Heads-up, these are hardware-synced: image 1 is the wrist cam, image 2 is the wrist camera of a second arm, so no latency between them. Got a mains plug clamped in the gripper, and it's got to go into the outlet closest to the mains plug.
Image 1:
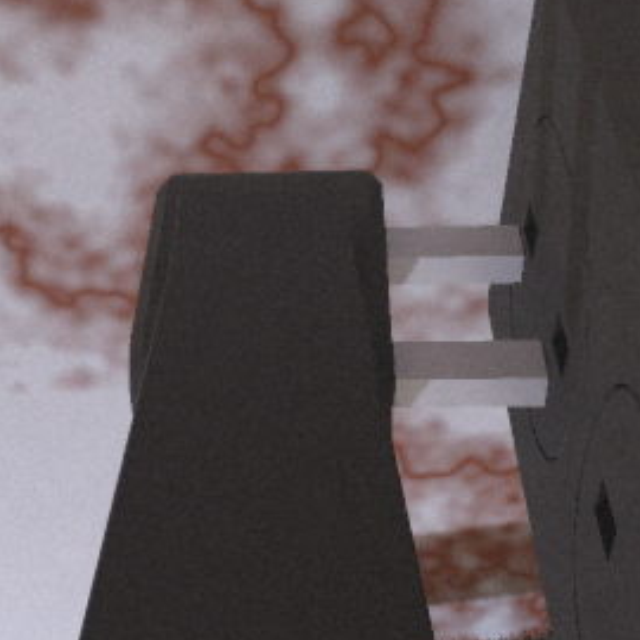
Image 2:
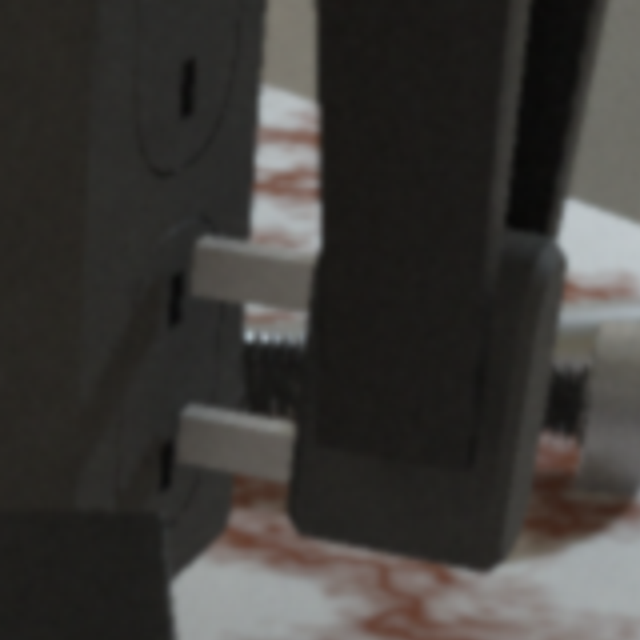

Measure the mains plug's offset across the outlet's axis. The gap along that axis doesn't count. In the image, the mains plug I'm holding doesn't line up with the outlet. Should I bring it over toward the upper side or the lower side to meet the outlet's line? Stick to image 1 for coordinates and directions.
upper
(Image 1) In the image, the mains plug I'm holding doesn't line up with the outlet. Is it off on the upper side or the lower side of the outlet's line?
lower
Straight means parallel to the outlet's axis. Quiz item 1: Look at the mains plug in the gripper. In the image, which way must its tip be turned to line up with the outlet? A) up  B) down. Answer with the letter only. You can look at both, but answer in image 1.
B
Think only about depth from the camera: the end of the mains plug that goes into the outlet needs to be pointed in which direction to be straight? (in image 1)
Away from the camera
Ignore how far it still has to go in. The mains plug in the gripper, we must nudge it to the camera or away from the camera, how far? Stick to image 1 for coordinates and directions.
Away from the camera, 4.0 mm.
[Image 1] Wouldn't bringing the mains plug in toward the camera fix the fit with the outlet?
No
